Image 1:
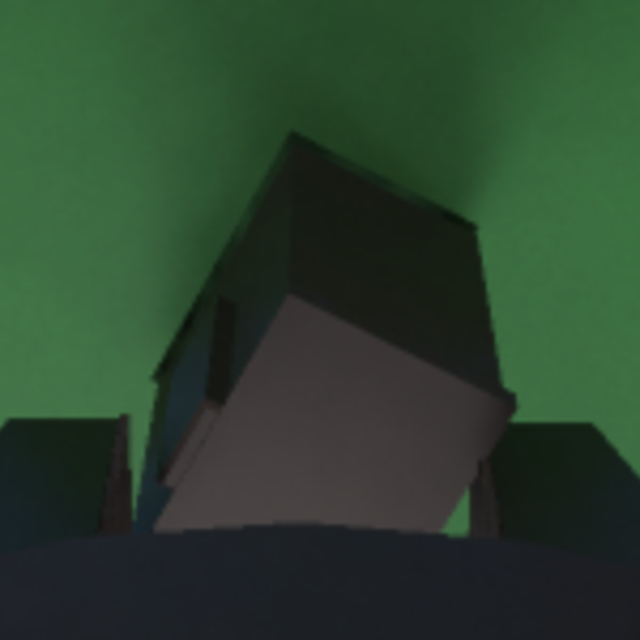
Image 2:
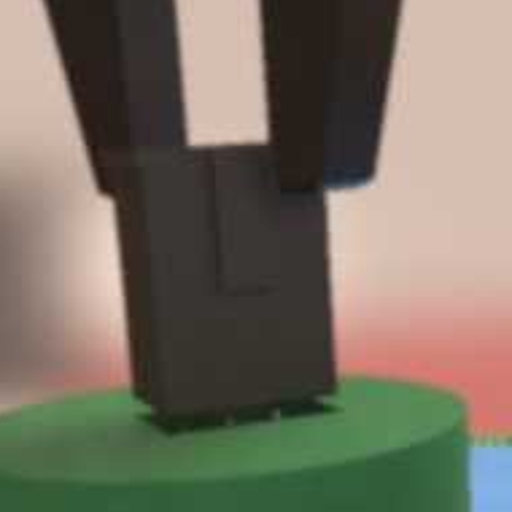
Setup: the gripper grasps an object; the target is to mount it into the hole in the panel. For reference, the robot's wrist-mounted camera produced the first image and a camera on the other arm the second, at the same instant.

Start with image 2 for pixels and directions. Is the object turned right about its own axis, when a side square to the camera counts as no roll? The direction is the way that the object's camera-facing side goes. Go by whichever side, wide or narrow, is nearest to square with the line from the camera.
Yes

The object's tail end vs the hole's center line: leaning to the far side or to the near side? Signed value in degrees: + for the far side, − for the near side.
0

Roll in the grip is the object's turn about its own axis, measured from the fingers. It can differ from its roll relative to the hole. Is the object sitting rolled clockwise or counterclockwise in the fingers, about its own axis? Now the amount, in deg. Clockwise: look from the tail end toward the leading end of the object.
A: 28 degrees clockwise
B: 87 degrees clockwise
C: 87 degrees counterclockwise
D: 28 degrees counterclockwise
A
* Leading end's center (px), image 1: [315, 311]
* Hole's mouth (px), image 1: [313, 304]
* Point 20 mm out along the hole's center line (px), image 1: [312, 429]
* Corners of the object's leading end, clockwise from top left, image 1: [294, 141], [477, 234], [335, 472], [156, 386]
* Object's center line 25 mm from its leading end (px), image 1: [312, 475]
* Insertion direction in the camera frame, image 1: [-0.01, -0.31, 0.95]
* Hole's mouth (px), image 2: [237, 412]
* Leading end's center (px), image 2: [233, 397]
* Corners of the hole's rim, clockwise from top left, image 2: [132, 414], [297, 392], [345, 411], [167, 436]
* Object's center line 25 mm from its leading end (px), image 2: [216, 180]
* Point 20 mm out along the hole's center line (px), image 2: [223, 242]
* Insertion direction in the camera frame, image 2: [0.06, 0.95, 0.30]
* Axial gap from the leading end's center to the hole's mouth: 2 mm
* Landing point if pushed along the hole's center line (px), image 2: [234, 413]
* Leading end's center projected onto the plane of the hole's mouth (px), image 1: [315, 300]
